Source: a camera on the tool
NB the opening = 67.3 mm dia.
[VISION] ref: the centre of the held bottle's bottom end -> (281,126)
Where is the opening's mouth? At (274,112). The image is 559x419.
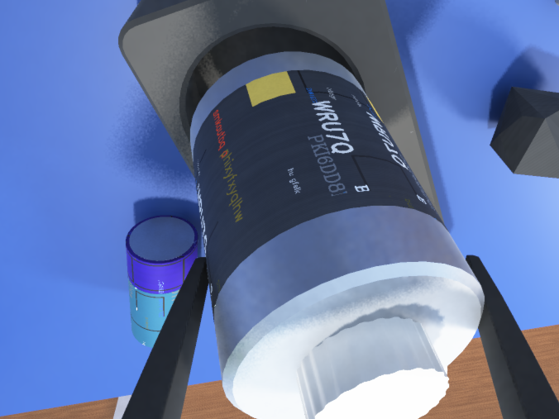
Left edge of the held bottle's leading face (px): (196,139)
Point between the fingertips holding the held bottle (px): (337,263)
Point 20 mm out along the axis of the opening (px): (275,140)
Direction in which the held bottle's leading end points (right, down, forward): [-0.28, -0.61, 0.74]
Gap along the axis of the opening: 9.3 mm
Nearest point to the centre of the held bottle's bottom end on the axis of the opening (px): (275,124)
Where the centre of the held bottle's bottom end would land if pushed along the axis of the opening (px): (280,114)
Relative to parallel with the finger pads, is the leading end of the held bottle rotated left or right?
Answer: Left
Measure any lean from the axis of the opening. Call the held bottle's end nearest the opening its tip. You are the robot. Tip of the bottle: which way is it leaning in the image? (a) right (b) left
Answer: b
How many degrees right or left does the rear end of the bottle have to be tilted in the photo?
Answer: 11° left.
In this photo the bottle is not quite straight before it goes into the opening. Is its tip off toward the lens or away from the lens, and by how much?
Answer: Toward the lens, 7°
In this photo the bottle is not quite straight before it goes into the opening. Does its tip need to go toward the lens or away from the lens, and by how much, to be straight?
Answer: Away from the lens, 7°
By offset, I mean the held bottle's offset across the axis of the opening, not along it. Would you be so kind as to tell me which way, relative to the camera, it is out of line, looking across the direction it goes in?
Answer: Away from the camera
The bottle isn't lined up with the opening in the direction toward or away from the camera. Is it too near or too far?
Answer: Too far
